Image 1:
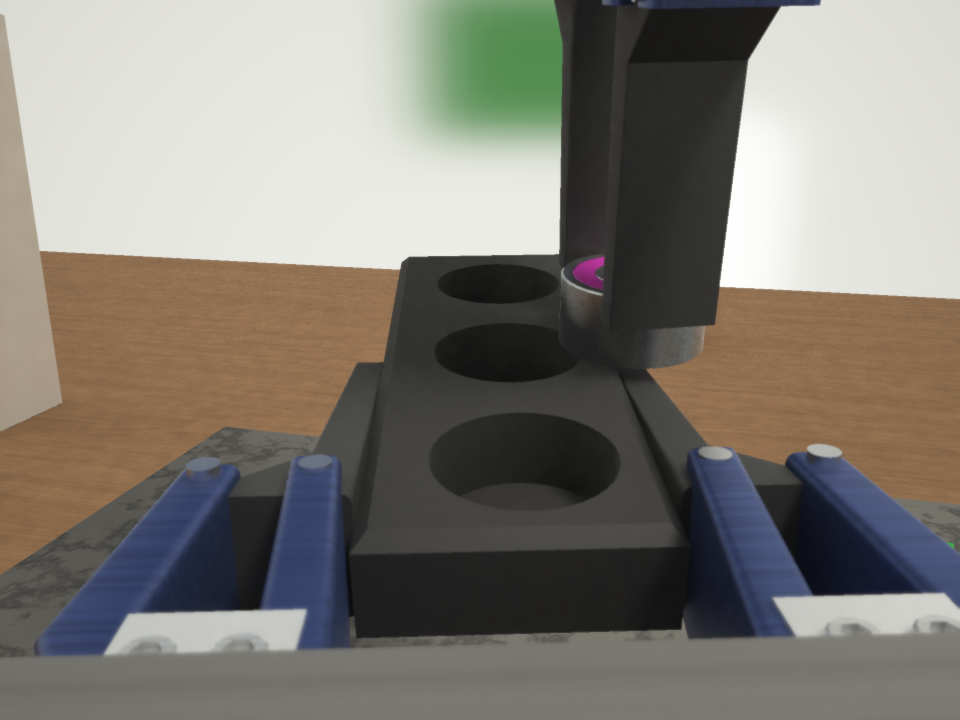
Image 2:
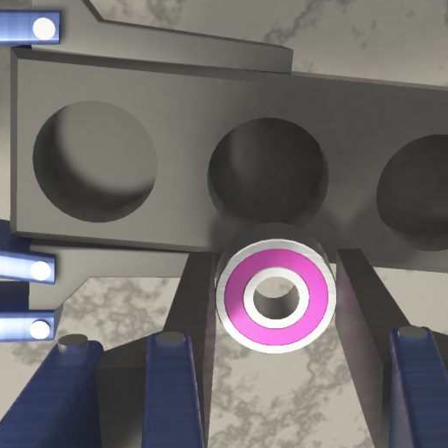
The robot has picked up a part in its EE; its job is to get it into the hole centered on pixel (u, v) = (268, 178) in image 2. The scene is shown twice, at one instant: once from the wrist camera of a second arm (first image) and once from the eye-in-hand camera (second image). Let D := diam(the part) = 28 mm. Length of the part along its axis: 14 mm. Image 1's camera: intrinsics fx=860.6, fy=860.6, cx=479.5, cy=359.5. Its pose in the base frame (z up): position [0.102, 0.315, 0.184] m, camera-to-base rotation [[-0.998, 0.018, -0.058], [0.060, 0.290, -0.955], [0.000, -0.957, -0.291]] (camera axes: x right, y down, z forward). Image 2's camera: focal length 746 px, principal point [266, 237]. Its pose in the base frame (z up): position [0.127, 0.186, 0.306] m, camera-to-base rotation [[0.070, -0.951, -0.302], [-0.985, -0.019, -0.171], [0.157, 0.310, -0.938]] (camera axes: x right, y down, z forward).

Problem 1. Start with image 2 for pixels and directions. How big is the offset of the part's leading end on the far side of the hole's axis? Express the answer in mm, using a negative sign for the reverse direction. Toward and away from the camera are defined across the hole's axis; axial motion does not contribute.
24
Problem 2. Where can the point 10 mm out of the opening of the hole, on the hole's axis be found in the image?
[269, 188]
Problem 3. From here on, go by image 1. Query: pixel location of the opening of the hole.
[508, 350]
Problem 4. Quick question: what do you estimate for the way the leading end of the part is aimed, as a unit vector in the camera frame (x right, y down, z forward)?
[0.00, 0.91, 0.41]
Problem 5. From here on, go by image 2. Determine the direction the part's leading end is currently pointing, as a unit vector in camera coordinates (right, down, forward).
[-0.04, -0.30, 0.95]
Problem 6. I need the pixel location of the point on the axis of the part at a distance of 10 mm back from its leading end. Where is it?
[275, 292]
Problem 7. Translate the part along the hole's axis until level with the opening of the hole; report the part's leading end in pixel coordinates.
[273, 277]
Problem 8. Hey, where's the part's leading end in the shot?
[273, 277]
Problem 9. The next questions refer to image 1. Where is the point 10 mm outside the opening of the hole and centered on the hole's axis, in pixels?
[508, 301]
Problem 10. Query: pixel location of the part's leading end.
[630, 339]
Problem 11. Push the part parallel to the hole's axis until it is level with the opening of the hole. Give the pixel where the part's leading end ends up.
[630, 340]
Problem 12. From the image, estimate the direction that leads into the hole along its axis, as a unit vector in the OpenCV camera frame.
[0.01, 0.91, 0.41]
